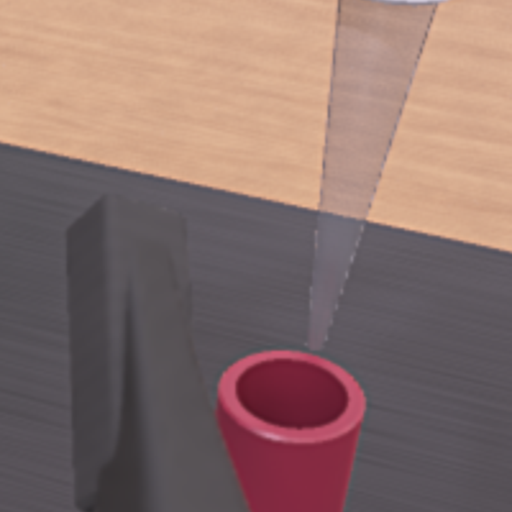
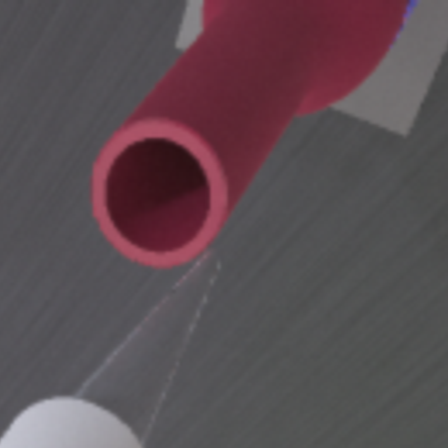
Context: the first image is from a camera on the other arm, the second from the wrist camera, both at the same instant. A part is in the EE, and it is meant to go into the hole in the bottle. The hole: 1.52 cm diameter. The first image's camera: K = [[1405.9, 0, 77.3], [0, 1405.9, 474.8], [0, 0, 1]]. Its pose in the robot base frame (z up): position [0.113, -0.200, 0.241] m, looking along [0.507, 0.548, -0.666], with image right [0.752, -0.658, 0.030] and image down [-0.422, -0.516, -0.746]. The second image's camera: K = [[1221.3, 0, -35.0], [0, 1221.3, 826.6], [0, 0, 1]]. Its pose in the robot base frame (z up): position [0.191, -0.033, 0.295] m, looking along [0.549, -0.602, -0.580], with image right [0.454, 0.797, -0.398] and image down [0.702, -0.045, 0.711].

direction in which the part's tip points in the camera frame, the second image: [0.41, -0.72, 0.56]
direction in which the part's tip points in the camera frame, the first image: [-0.05, 0.74, 0.67]
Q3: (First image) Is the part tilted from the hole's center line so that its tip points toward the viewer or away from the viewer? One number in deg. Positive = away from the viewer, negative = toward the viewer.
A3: 0
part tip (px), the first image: (314,346)
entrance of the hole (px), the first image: (291,392)
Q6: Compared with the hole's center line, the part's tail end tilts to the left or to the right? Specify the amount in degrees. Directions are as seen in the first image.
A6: 1 deg right
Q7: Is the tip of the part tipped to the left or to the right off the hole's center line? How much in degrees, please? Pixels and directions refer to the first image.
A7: 1 deg left
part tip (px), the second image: (214,256)
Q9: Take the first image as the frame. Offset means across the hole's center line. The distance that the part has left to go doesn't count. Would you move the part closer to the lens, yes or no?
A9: Yes
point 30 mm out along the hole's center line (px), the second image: (82,296)
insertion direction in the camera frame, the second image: [0.40, -0.71, 0.58]
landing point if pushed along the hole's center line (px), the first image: (314,347)
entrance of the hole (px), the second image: (156,196)
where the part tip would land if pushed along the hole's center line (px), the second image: (215,255)
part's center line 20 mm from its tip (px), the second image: (169,326)
